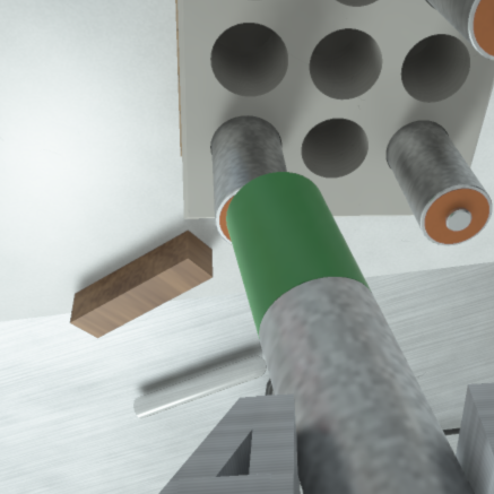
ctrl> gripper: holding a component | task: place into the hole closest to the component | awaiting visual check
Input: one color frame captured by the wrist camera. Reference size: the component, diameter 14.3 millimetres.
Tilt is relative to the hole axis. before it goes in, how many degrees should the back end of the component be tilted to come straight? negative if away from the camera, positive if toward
+2°

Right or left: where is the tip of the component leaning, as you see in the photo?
left

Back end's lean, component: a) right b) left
a

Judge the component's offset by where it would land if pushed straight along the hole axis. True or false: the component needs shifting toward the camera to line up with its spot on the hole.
True

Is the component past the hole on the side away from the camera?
Yes
